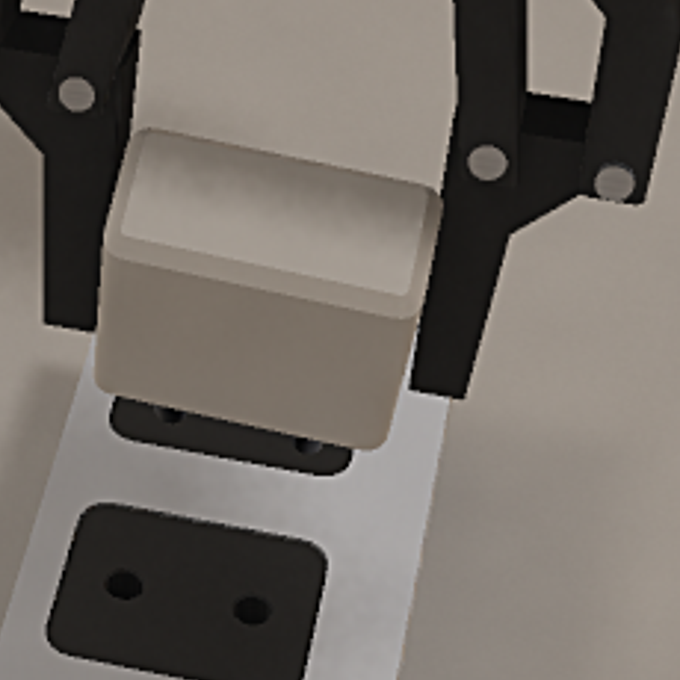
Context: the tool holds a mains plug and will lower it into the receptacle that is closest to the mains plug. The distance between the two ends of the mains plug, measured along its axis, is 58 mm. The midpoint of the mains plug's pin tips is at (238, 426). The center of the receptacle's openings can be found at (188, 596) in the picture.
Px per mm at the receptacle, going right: 6.9
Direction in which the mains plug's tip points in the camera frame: [0.02, 0.49, 0.87]
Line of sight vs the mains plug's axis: 27°
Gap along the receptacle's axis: 38 mm
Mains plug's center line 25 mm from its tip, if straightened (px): (251, 296)
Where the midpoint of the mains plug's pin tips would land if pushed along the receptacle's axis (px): (221, 604)
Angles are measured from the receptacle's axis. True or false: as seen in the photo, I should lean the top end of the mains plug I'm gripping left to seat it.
True
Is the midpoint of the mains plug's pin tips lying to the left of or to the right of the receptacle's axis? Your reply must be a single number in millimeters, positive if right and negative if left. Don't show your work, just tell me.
5
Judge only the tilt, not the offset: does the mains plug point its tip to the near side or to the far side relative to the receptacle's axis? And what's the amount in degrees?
16° to the far side
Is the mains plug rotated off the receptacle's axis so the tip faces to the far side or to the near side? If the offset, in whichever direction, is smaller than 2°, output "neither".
Far side
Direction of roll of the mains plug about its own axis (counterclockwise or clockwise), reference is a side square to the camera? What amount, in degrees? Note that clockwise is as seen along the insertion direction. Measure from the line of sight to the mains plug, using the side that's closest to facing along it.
3° clockwise
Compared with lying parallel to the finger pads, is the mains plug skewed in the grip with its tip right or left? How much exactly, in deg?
4° left
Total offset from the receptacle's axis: 5 mm
